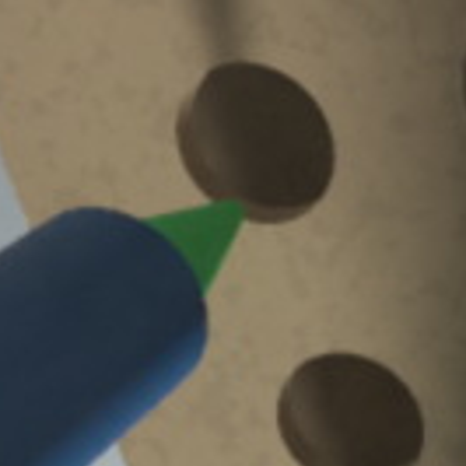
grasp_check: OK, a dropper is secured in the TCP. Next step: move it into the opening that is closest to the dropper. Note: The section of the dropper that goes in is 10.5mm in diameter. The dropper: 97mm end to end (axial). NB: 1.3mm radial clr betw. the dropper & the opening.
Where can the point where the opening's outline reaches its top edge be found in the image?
(242, 61)
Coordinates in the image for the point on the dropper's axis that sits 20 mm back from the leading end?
(130, 291)
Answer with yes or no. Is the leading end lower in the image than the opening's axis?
Yes
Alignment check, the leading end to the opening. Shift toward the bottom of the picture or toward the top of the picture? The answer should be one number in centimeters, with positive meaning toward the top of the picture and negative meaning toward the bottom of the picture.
+0.44
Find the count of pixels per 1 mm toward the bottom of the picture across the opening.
12.6
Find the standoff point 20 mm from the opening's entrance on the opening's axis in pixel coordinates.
(181, 214)
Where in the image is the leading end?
(233, 212)
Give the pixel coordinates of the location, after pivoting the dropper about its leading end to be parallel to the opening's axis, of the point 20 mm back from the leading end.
(156, 289)
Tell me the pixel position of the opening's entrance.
(255, 144)
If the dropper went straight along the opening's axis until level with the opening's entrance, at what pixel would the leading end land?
(246, 198)
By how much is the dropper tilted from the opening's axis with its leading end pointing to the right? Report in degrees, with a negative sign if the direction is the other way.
+5.6
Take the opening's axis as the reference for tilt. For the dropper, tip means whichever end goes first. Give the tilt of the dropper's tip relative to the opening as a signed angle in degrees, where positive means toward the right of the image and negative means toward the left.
+5.6°
